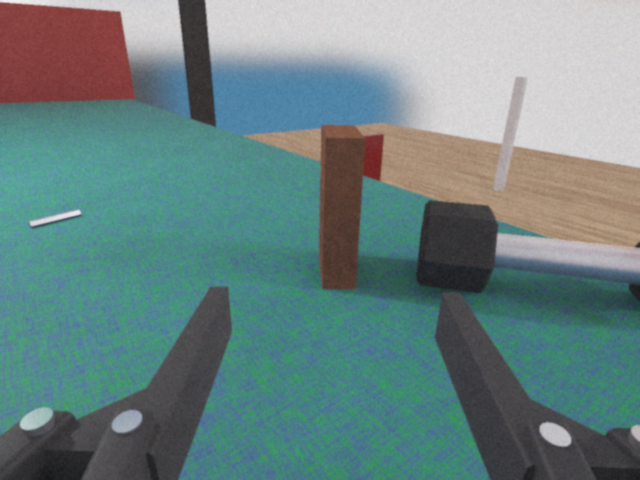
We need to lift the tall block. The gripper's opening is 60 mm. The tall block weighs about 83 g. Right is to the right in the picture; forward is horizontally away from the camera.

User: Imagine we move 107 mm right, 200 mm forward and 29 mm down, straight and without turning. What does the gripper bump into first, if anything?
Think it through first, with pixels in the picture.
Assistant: Path of the gripper's tip: (333, 313) to (461, 199)
Height above the table: 79 mm to 50 mm
After 162 mm, a finger hits the dumbbell at (494, 227).
Answer: The dumbbell
